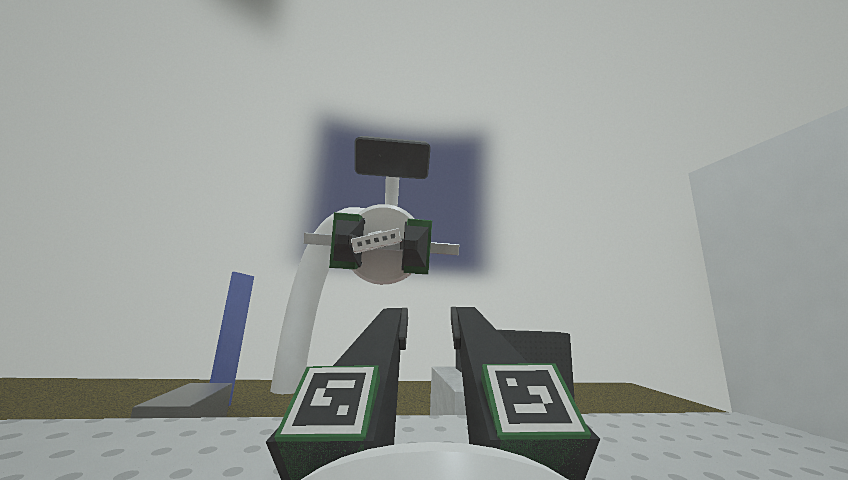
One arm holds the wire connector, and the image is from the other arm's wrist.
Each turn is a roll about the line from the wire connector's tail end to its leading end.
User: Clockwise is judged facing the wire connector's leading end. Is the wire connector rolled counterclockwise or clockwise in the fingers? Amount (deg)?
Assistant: counterclockwise, 18°

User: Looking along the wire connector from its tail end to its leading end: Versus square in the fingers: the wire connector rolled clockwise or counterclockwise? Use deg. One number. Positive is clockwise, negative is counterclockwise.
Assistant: +18

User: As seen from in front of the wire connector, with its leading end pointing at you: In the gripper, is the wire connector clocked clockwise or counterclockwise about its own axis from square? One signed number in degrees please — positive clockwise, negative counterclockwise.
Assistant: -18

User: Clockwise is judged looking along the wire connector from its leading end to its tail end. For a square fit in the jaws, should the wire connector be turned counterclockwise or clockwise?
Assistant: clockwise
